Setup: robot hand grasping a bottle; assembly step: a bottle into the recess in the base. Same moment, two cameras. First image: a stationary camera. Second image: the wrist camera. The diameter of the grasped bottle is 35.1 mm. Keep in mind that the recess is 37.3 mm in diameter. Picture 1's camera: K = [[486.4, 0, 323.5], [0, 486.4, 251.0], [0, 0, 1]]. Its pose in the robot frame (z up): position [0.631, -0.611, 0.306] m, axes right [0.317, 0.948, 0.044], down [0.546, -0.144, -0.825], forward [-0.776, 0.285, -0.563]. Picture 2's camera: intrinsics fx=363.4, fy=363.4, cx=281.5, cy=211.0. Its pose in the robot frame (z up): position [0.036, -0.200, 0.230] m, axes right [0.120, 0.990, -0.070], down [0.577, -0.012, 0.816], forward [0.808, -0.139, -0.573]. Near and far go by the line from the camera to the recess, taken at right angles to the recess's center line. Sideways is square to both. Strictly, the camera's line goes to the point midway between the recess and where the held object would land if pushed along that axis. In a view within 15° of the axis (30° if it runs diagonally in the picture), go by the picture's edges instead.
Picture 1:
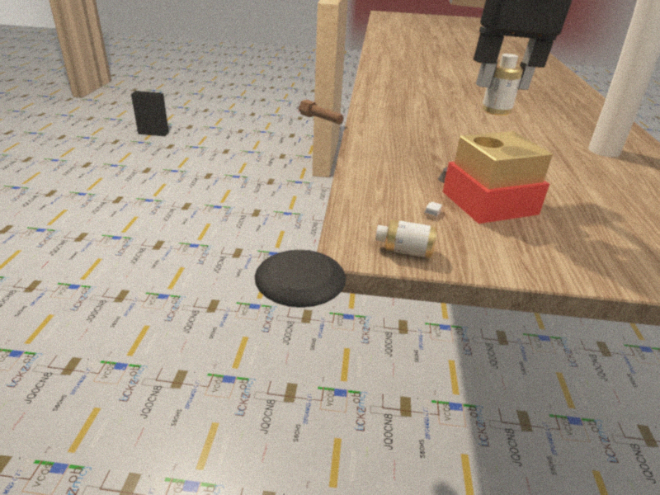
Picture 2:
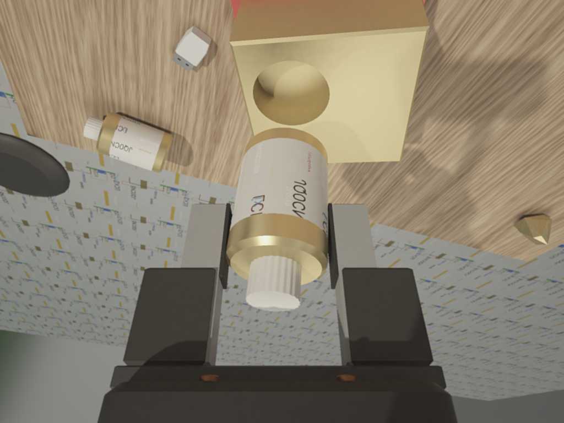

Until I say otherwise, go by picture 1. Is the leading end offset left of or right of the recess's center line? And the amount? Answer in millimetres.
Right, 0.3 mm
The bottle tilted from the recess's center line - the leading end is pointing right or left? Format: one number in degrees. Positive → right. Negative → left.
0
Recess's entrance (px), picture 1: (488, 142)
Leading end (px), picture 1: (496, 111)
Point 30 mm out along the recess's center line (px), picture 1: (494, 118)
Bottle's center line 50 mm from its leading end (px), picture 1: (506, 68)
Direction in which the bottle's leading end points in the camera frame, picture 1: [-0.04, 0.83, 0.56]
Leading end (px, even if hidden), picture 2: (285, 155)
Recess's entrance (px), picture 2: (291, 95)
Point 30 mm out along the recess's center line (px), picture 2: (287, 139)
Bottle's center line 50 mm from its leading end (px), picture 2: (276, 261)
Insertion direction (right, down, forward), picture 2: [0.07, -0.82, 0.57]
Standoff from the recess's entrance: 39.4 mm
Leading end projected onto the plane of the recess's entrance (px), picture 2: (291, 96)
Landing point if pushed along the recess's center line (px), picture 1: (488, 142)
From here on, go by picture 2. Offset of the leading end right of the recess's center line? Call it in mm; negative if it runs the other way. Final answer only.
0.1
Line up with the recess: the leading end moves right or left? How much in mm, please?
Left, 0.1 mm
